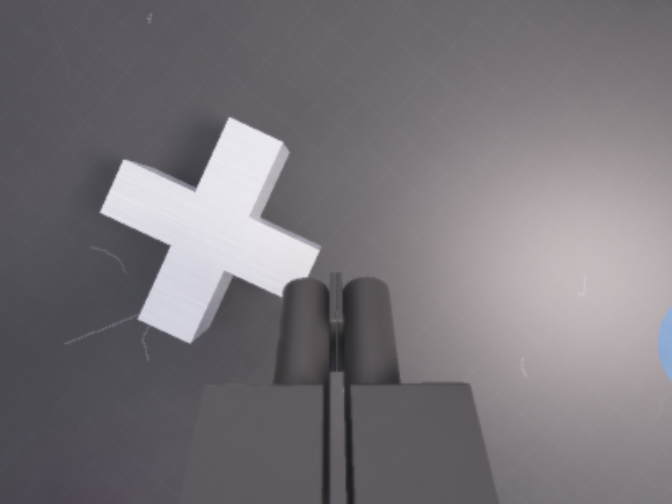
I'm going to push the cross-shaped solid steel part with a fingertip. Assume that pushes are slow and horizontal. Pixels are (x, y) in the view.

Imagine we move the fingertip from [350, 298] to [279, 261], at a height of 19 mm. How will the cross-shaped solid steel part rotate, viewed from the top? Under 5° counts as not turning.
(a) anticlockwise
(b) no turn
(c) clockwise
b
